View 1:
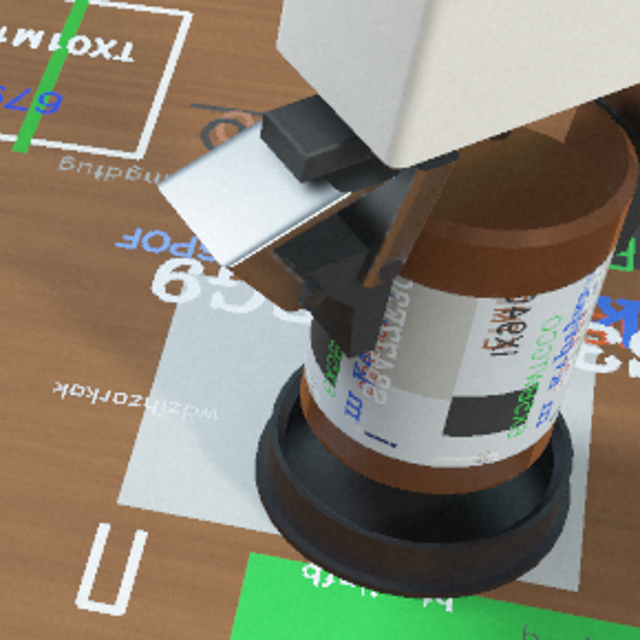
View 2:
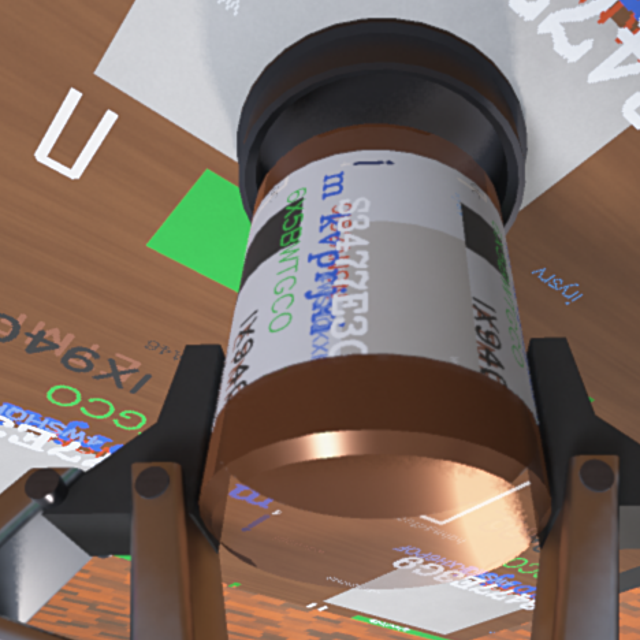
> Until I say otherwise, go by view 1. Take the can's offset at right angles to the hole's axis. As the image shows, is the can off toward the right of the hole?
No
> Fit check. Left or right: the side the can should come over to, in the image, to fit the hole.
Right
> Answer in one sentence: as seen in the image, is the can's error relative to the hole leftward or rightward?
Its error is leftward.
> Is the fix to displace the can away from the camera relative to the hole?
Yes
